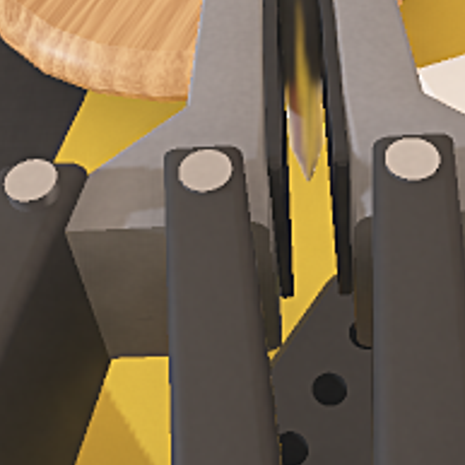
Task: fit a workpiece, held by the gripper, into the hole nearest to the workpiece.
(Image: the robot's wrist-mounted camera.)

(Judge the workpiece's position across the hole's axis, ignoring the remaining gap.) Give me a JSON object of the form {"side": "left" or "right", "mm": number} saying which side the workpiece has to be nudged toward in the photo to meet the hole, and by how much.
{"side": "right", "mm": 1}
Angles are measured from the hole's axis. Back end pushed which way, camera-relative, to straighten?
Toward the camera.
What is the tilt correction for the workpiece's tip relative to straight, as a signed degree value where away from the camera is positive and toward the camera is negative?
+8°
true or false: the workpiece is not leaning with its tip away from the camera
true
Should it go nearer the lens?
No
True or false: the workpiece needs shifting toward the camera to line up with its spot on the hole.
False
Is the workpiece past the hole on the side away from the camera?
No
